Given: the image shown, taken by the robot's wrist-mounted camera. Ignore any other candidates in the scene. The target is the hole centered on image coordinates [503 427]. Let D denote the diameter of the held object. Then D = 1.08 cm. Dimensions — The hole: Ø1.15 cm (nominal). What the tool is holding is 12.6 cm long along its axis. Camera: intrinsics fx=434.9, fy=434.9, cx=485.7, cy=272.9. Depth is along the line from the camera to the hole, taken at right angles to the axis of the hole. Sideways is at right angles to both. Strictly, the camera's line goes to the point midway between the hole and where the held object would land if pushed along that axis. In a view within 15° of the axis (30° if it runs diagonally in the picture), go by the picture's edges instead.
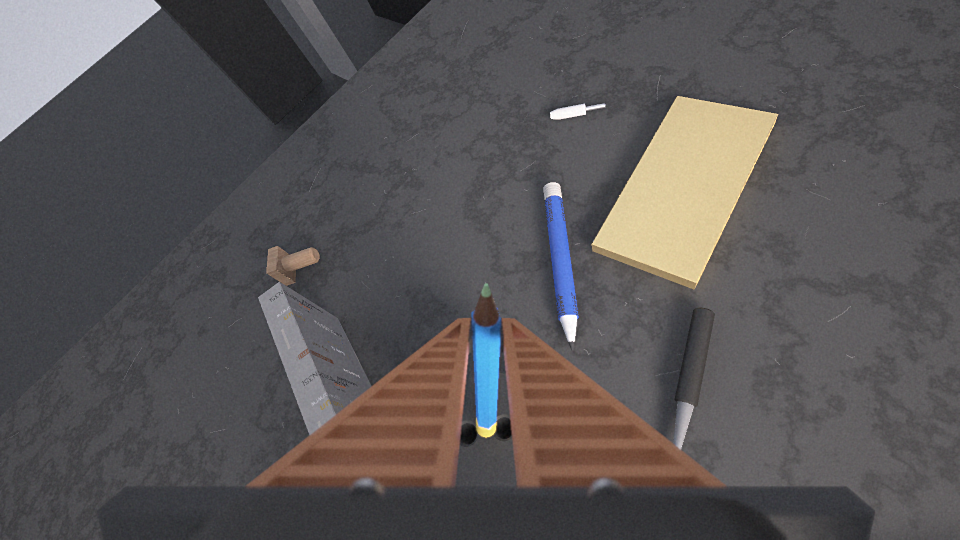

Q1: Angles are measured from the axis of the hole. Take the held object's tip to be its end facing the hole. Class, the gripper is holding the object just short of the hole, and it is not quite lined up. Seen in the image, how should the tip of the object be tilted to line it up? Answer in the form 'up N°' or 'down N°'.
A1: up 18.4°
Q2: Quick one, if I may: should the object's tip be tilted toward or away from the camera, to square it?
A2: Toward
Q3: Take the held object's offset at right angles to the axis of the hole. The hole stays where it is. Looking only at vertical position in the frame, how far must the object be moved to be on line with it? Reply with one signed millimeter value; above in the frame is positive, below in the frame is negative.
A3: +4.5 mm
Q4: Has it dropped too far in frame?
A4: Yes
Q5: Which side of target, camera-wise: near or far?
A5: Far.
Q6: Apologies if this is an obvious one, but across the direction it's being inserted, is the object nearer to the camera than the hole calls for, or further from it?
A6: further
